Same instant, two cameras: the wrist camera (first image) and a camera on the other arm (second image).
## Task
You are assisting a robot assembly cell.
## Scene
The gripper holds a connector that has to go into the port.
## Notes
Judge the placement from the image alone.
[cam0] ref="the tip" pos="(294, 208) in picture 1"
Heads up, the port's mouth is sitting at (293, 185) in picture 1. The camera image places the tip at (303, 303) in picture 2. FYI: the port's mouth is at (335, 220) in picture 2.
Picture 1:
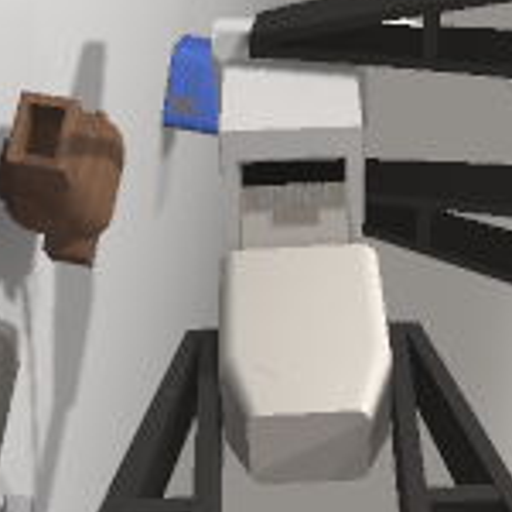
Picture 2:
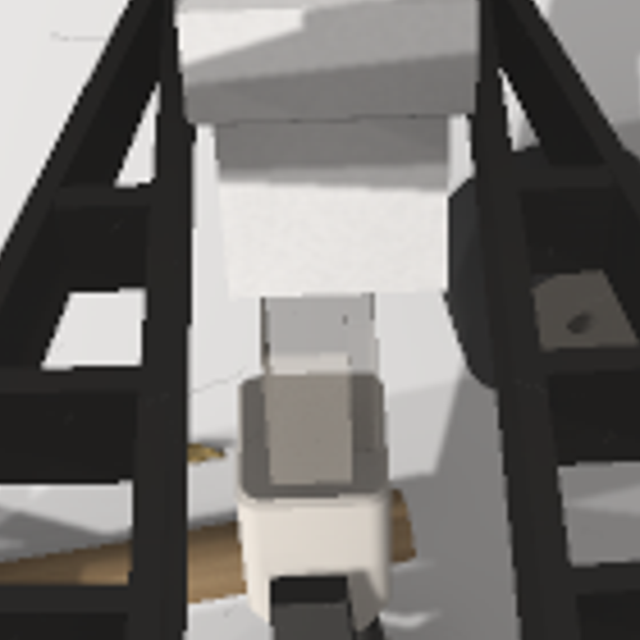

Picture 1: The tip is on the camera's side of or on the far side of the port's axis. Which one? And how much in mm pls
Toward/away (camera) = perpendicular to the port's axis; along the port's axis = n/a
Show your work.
Picture 1: tip at (294, 208), port at (293, 185)
Picture 2: tip at (303, 303), port at (335, 220)
Let g be the gap along the axis, d the offset away from picture 1's camera, and s the offset to the right in picture 1
s ≈ 0.0 mm
In picture 1 it looks 2.5 mm out along the axis: 0.56 g + 0.83 d = 2.5
In picture 2 it looks 6.4 mm out along the axis: 0.75 g + 0.66 s = 6.4
Solving: g = 8.5 mm, d = -2.7 mm
So: 2.7 mm to the camera's side
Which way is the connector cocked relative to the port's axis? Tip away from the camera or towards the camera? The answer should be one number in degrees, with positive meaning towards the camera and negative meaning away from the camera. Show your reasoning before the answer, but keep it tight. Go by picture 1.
If it were straight, the connector would be seen about 35° from end-on
It's seen about 35° from end-on
Its tail end leans 35 - 35 = 0°
So: 0
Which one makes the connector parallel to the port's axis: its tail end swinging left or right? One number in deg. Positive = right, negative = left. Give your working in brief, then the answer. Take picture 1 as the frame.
Tip at (294, 208)
30 mm back along its center line: (306, 398)
If it were straight, that would be at (300, 399)
The difference has a component of 5.5 px right
At about 10.96 px/mm, that's 5.5 / 10.96 = 0.5 mm
Its tail end leans asin(0.5 / 30) = 1° that way, so its tip points left
So: -1
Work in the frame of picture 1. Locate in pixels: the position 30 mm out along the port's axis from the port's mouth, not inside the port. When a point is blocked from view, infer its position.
(299, 358)
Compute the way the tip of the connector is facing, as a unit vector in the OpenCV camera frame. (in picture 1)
[-0.06, -0.71, 0.70]
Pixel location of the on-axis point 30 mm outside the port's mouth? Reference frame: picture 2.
(345, 479)
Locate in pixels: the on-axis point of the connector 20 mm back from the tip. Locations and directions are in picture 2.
(313, 472)
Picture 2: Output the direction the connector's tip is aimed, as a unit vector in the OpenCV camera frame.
[-0.02, -0.81, -0.58]
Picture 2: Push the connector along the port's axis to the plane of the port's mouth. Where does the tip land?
(298, 221)
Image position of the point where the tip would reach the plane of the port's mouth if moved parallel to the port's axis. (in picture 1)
(292, 165)
